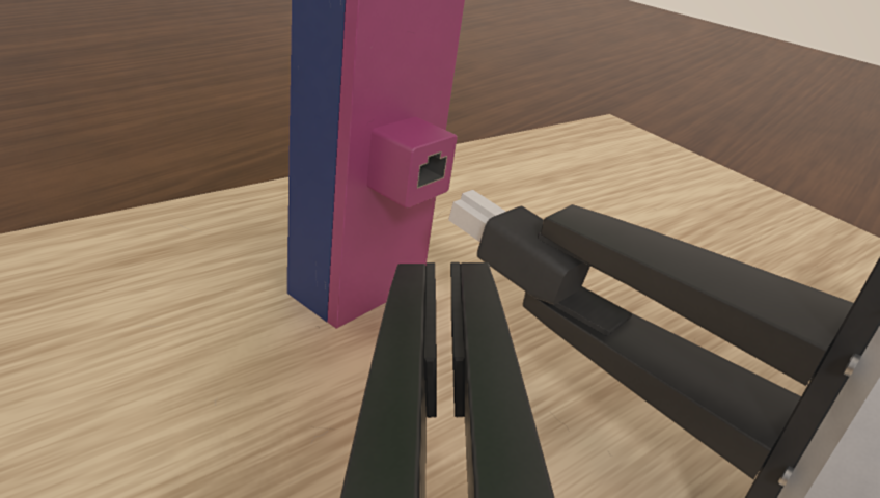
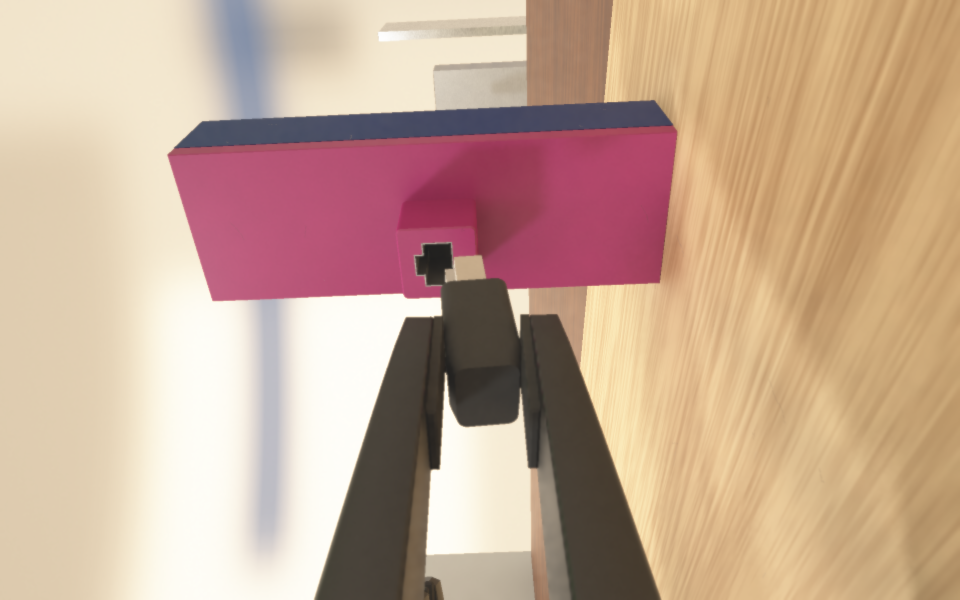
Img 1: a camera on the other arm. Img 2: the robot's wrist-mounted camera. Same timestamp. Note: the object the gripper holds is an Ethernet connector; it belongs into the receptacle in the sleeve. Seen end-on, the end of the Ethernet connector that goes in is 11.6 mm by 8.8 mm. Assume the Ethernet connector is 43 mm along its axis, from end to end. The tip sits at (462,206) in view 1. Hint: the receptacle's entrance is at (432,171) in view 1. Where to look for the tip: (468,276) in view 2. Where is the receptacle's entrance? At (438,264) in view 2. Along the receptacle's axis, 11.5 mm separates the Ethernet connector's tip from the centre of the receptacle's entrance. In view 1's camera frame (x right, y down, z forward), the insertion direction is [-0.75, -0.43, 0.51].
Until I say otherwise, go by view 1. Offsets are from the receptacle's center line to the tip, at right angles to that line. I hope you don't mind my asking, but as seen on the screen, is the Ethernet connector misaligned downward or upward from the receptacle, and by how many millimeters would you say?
Downward, 5 mm
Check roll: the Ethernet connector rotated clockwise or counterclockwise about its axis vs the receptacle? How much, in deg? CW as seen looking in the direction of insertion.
Clockwise, 2 deg
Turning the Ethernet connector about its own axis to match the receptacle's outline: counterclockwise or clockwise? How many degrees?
Counterclockwise, 2 deg
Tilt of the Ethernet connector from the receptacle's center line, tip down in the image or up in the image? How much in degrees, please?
Up, 6 deg
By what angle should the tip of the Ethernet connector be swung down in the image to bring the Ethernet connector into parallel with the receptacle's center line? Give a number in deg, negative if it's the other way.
6
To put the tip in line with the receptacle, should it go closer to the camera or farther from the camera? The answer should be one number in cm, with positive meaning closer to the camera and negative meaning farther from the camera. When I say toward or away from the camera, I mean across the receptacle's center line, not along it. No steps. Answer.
0.7
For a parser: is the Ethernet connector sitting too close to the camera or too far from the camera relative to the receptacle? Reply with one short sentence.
It is too far from the camera.
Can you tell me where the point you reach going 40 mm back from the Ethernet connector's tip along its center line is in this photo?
(565,275)
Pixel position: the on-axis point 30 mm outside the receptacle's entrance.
(509,210)
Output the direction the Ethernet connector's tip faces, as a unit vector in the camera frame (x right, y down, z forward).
[-0.71, -0.52, 0.48]
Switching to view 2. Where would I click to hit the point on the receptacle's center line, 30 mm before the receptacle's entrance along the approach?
(432,331)
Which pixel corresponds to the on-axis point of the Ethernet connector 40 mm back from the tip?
(486,387)
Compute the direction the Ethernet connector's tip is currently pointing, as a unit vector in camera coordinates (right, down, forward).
[-0.10, -0.57, 0.82]
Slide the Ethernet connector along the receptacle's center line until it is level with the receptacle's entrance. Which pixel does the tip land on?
(468,253)
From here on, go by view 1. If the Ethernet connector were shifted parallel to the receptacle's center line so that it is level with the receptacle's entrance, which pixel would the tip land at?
(435,191)
